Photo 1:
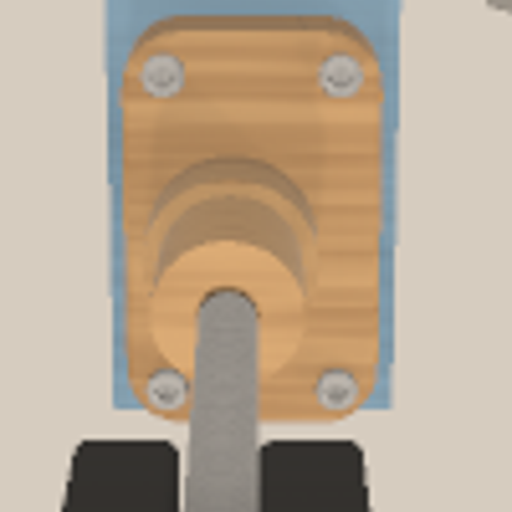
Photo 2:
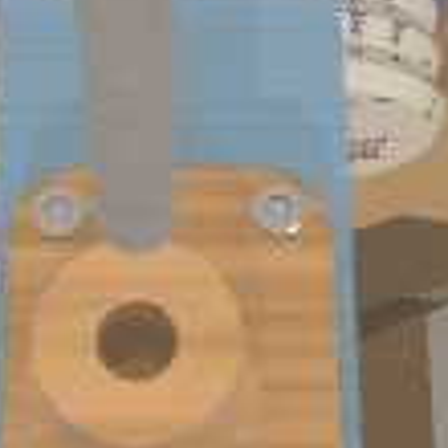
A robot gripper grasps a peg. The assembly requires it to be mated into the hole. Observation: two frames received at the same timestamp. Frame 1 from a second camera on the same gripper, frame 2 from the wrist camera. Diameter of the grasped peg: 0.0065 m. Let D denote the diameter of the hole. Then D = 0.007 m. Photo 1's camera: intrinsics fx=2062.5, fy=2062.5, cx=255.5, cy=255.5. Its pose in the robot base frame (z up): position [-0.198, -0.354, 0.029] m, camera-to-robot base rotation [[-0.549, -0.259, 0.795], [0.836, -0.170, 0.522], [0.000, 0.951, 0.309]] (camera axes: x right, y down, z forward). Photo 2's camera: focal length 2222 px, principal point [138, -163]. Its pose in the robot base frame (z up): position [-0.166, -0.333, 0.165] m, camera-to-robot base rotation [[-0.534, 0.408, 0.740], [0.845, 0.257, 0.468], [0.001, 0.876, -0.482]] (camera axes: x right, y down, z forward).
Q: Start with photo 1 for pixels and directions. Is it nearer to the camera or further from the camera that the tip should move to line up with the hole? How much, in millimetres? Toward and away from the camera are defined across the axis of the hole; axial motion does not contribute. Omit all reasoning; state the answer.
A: 5.4 mm further
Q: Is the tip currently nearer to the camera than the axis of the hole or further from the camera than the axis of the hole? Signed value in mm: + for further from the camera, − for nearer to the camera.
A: -5.4
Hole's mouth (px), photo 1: [227, 315]
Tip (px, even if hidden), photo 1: [227, 318]
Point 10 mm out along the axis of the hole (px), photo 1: [226, 345]
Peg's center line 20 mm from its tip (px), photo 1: [225, 386]
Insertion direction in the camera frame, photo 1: [0.01, -0.31, 0.95]
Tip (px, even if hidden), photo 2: [136, 218]
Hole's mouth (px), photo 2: [136, 338]
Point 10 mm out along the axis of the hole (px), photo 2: [134, 304]
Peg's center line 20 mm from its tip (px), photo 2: [131, 129]
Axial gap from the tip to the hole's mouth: 16.0 mm
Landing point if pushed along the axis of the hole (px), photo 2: [140, 279]
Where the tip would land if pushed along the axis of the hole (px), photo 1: [230, 272]
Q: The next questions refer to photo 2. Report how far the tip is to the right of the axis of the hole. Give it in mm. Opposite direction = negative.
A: 0.7
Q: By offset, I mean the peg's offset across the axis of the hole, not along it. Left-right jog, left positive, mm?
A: 0.7 mm
